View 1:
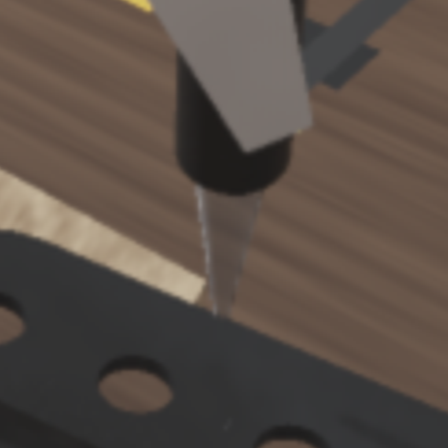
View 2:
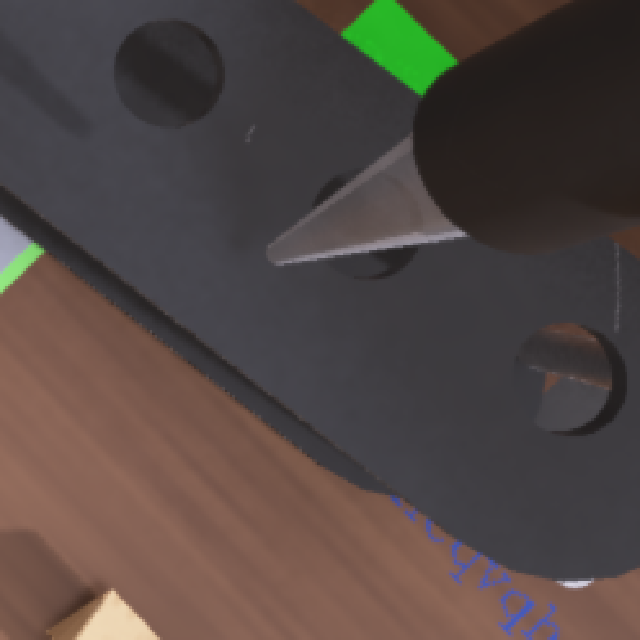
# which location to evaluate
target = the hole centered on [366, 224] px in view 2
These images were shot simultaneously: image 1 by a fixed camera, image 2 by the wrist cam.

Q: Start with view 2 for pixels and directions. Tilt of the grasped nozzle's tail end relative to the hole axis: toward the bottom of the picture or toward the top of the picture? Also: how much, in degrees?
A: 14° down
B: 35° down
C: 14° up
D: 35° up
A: C
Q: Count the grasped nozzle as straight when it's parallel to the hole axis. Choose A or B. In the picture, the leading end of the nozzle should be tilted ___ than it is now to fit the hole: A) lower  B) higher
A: B
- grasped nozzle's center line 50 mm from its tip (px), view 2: (597, 117)
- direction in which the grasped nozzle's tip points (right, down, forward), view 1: [0.12, 0.62, 0.77]
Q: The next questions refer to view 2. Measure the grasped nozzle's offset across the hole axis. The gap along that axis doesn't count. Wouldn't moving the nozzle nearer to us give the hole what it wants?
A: No
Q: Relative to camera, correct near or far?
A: Far
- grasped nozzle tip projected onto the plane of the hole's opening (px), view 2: (244, 247)
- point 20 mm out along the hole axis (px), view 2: (450, 234)
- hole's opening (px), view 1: (136, 383)
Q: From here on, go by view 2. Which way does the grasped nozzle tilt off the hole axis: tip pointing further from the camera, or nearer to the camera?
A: nearer
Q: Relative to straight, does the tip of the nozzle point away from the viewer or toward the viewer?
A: toward
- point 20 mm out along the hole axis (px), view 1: (147, 280)
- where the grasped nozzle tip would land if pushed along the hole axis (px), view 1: (214, 366)
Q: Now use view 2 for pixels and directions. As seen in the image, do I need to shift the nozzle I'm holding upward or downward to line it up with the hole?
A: upward
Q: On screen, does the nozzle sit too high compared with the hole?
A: No
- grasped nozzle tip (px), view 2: (276, 253)
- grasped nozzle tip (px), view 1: (221, 315)
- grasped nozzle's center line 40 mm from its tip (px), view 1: (232, 148)
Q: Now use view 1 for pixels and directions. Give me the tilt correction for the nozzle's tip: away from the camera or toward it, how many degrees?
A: Toward the camera, 15°
